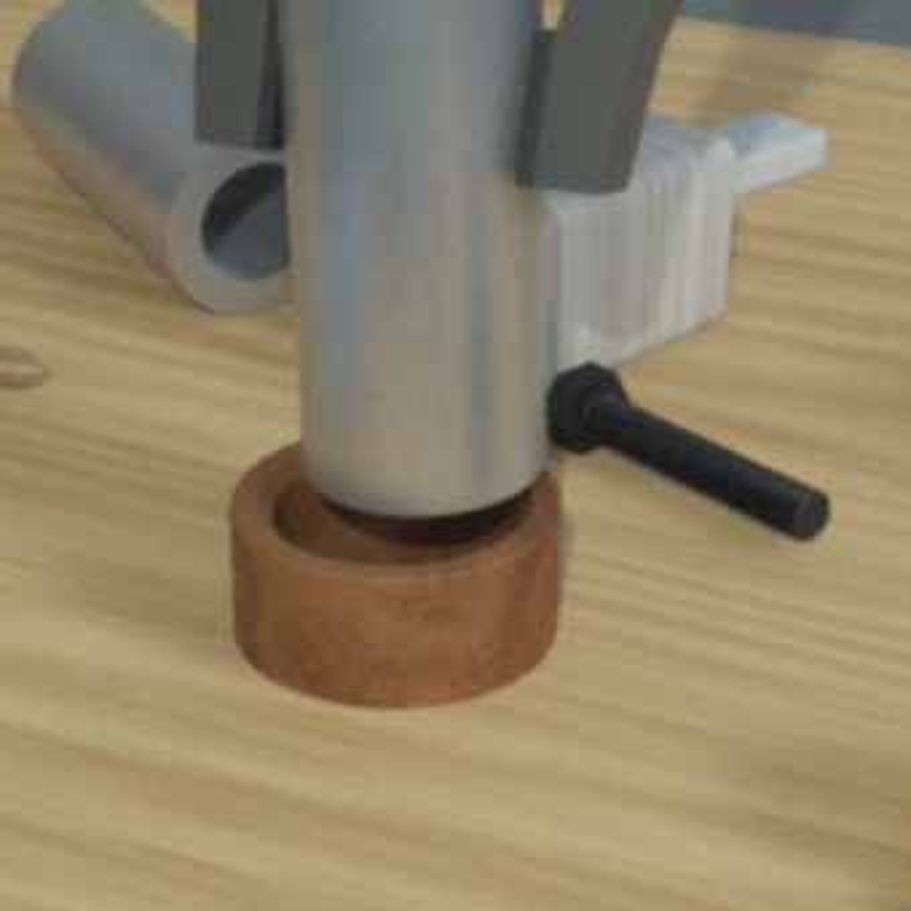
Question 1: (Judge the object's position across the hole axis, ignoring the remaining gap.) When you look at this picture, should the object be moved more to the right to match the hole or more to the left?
left
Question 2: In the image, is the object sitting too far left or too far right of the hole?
Right
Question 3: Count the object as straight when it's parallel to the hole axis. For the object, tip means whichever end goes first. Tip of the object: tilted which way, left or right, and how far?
2° to the right
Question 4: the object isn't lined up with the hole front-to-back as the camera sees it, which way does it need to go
forward, toward the camera
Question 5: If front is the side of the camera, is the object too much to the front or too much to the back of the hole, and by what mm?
Too much to the back, 5.1 mm.
